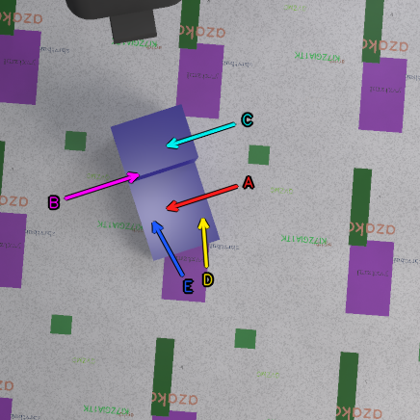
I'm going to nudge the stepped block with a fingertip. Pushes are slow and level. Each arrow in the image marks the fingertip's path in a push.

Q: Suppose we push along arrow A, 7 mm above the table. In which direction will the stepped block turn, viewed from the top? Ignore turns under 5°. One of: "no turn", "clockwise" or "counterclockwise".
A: clockwise
